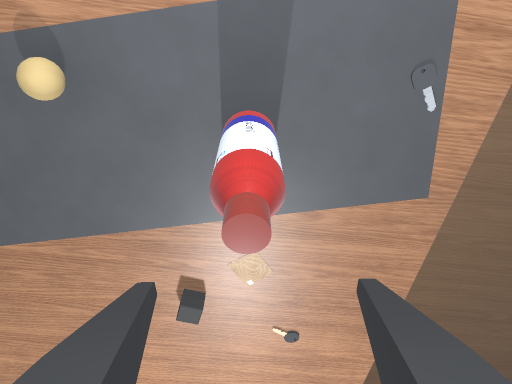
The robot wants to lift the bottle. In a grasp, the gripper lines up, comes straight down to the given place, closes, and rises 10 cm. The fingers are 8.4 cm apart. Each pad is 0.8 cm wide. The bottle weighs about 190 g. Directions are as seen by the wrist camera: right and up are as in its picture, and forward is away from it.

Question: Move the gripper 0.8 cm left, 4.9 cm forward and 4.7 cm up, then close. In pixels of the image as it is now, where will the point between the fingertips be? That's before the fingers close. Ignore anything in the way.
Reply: (242, 177)

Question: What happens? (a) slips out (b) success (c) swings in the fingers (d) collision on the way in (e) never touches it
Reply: e

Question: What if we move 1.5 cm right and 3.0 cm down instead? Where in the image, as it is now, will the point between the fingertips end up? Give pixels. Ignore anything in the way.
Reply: (292, 358)

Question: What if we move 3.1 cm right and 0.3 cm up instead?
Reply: (330, 278)
